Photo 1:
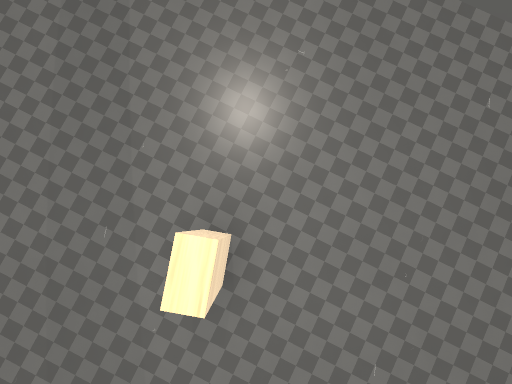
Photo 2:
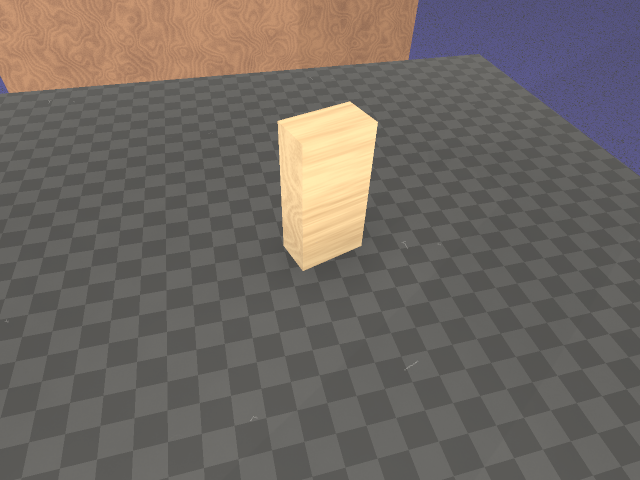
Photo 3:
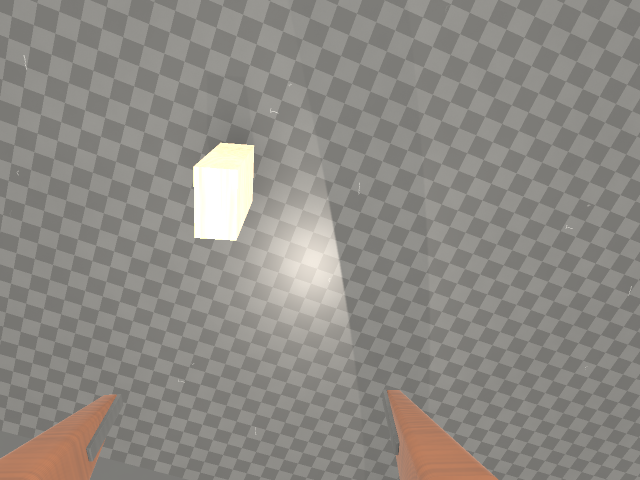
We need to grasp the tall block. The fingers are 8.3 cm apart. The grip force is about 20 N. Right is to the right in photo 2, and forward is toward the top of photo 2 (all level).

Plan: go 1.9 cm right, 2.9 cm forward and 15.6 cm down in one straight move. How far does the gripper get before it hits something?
All the way
